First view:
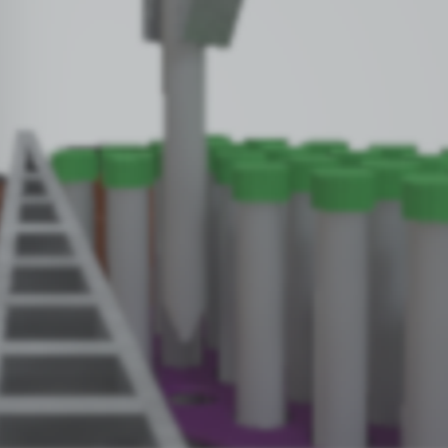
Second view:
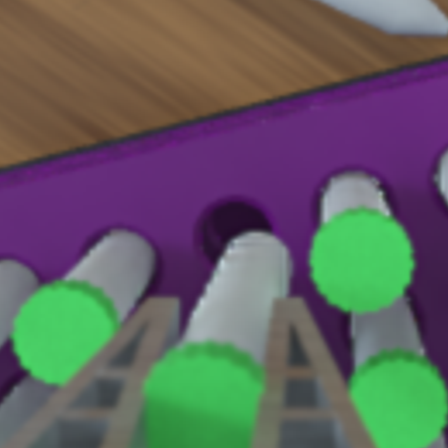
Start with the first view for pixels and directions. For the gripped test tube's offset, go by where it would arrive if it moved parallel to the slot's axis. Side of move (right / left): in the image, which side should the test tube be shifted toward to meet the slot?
Right
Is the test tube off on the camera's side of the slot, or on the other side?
the other side
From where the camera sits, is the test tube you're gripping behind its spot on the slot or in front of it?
Behind
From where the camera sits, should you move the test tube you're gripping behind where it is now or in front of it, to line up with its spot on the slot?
In front
